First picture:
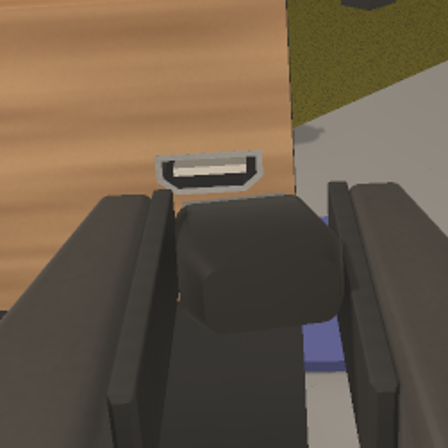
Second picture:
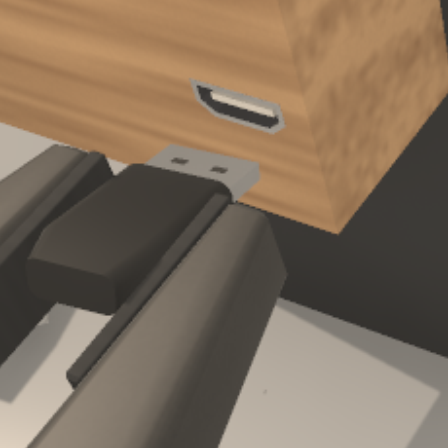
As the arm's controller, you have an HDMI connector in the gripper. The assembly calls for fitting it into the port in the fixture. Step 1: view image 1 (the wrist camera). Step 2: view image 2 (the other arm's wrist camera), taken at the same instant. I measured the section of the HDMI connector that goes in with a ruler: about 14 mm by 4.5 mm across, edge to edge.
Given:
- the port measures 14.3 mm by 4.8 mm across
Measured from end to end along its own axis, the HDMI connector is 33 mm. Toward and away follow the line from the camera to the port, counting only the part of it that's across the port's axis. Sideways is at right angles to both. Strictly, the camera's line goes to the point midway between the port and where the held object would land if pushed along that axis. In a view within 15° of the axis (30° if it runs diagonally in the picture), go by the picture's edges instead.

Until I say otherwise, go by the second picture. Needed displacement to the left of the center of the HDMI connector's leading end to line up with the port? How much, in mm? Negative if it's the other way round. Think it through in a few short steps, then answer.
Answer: Tip at (216,166), port at (238,108)
Gap along the axis ≈ 11.2 mm
Pushed straight in, it lands at (261,116)
Its miss has a component of 22.4 px to the right
Scale that way ≈ 6.87 px/mm
Offset = 22.4 / 6.87 = 3.3 mm
So: 3.3

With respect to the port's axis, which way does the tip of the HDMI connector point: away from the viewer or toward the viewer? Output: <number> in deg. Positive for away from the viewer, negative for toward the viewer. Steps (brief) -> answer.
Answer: If it were straight, the HDMI connector would be seen about 60° from end-on
It's seen about 41° from end-on
Its back end leans 60 - 41 = 19° toward the viewer, so its tip points away from the viewer
So: 19

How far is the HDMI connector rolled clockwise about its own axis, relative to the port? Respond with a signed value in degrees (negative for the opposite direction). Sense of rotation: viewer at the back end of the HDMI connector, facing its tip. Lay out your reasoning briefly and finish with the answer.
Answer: Across its tip, its midline runs from (172,157) to (260,176)
Matched to the port, that would run from (172,157) to (260,175)
So it's rolled about 1° clockwise
So: 1
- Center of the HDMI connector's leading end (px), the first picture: (234,213)
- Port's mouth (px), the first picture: (209,172)
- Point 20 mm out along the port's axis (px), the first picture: (201,250)
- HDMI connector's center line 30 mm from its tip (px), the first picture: (267,284)
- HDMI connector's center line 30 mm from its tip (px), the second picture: (87,273)
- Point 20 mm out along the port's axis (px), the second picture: (154,198)
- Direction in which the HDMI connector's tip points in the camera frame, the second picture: [0.31, -0.40, 0.86]
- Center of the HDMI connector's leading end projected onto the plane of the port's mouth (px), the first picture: (235,173)
